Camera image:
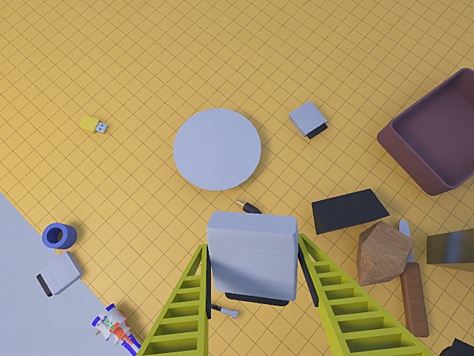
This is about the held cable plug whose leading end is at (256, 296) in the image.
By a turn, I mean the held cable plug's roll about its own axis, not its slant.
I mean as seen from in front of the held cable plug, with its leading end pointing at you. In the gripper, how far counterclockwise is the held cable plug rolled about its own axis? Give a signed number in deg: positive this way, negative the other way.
17
